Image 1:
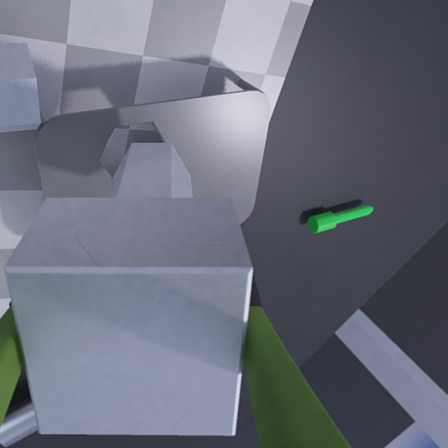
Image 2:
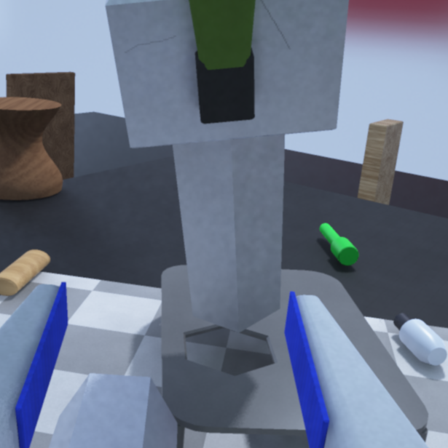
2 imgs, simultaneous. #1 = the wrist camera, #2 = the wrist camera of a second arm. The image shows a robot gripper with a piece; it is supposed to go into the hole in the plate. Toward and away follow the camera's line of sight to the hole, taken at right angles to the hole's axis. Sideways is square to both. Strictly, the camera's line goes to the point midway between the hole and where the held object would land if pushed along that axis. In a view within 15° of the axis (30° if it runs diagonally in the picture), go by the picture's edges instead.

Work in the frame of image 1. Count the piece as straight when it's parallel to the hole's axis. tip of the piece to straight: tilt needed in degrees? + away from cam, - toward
-21°
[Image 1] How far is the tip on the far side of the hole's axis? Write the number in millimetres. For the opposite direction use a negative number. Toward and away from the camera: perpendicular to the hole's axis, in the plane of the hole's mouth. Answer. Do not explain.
0.6
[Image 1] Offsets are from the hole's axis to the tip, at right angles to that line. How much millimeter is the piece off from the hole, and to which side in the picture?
0.8 mm to the right
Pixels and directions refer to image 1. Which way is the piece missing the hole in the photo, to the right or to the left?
It's missing it to the right.
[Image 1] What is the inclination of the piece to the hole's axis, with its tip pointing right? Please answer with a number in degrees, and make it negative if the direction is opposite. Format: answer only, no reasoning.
14
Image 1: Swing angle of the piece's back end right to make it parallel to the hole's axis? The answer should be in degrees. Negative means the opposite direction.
14
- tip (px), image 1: (152, 175)
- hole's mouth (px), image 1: (134, 155)
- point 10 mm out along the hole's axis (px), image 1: (141, 163)
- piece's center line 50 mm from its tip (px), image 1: (147, 217)
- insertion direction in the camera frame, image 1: [-0.38, -0.58, 0.72]
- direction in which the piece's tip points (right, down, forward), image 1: [0.01, -0.48, 0.88]
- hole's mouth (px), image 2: (228, 346)
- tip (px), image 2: (233, 293)
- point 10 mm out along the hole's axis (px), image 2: (230, 325)
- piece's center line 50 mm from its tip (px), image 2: (229, 198)
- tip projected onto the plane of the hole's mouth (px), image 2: (228, 345)
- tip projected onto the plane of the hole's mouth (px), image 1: (136, 155)
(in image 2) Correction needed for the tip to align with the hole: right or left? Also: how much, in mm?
right, 0.1 mm
